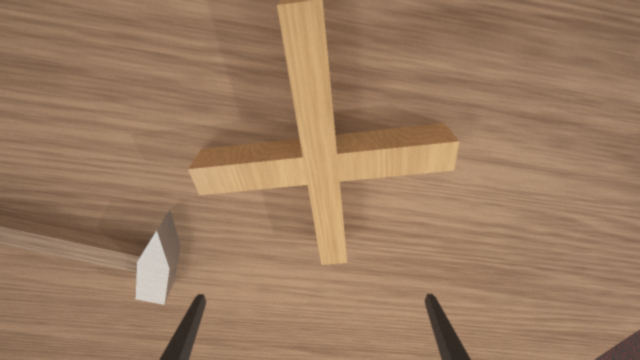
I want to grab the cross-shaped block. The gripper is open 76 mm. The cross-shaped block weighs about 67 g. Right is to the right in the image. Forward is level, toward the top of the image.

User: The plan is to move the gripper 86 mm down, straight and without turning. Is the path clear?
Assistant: No.

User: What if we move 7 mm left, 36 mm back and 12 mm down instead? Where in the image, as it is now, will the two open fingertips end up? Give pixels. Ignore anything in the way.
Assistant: [214, 321] and [384, 320]

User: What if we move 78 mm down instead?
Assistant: [248, 171] and [384, 172]

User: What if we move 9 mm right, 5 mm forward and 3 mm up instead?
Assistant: [225, 297] and [458, 297]

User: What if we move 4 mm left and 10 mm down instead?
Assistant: [202, 273] and [406, 273]
